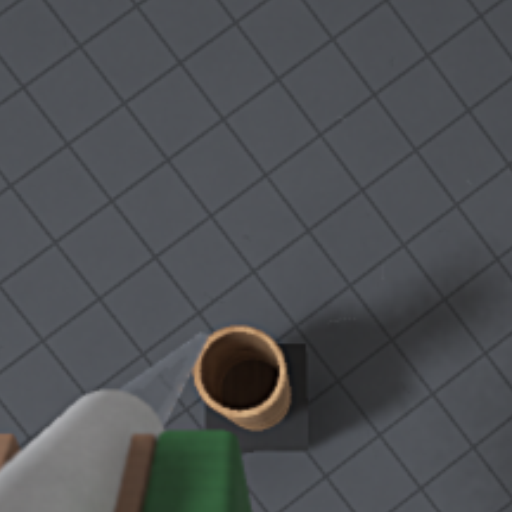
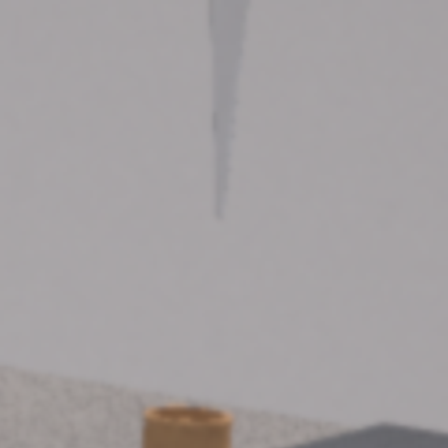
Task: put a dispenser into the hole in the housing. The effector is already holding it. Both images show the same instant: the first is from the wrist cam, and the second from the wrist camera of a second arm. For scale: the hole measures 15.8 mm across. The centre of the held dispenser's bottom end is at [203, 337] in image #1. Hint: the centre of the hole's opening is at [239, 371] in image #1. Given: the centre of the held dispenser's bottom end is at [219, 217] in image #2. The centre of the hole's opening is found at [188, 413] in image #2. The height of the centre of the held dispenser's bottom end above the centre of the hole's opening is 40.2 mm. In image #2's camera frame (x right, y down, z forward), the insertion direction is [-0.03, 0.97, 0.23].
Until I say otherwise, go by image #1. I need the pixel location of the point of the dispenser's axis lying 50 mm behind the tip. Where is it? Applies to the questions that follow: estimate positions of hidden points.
[120, 431]

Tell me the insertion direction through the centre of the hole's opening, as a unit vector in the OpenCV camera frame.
[-0.10, -0.01, 0.99]

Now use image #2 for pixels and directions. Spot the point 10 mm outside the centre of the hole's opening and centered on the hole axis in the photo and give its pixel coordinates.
[191, 365]

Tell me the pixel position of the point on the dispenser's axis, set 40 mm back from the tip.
[228, 26]

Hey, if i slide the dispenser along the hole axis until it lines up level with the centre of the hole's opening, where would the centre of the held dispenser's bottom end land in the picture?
[205, 415]

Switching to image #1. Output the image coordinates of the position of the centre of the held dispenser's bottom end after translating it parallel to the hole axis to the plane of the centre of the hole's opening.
[223, 363]

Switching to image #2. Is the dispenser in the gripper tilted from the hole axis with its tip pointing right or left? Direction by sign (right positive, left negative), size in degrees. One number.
1

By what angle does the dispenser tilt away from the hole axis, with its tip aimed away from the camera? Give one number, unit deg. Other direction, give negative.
-21

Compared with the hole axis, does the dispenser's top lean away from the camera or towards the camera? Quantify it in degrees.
Away, 21 deg

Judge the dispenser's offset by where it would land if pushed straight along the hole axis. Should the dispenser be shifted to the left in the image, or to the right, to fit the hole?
It should be shifted to the left.

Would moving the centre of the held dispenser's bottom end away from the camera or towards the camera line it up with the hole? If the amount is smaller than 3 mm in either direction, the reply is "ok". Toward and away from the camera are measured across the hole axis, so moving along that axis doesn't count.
ok
